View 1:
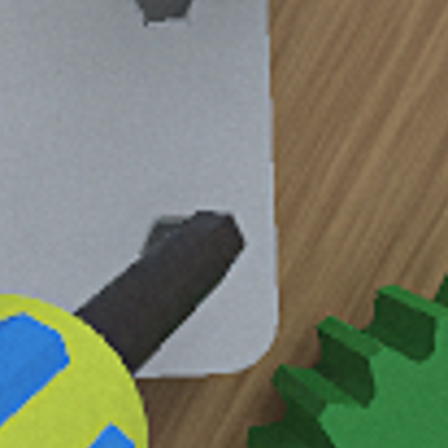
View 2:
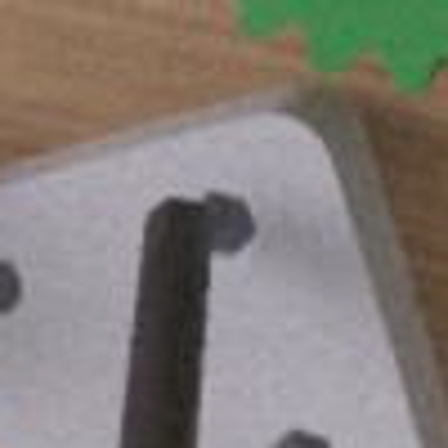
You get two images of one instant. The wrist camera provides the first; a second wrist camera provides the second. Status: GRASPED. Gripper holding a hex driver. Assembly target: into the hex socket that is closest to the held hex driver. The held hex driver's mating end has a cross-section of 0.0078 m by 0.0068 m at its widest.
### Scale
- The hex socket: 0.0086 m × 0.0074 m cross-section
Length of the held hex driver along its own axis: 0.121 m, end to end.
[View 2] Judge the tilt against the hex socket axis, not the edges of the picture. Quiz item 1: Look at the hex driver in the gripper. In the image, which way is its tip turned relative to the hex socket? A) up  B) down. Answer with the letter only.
A
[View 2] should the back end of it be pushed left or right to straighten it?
left
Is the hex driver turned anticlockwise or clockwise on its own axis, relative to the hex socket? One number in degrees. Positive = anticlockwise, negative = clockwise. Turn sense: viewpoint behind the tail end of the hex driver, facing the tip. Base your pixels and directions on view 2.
-4
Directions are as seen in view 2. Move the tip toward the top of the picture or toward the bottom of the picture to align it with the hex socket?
Down
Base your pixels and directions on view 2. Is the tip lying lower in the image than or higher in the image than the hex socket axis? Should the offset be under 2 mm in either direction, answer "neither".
Higher
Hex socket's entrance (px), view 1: (175, 252)
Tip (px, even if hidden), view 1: (214, 239)
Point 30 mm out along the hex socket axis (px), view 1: (229, 288)
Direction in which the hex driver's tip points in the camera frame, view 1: [0.43, -0.16, 0.89]
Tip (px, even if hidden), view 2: (180, 217)
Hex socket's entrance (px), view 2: (221, 225)
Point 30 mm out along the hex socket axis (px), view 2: (137, 312)
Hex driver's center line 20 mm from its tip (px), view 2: (168, 333)
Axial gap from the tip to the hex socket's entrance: 6.0 mm
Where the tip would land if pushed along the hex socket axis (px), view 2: (195, 203)
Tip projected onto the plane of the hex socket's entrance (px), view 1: (204, 233)
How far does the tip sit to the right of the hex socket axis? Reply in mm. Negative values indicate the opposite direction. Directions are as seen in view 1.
+3.4
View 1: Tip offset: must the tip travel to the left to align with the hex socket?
Yes
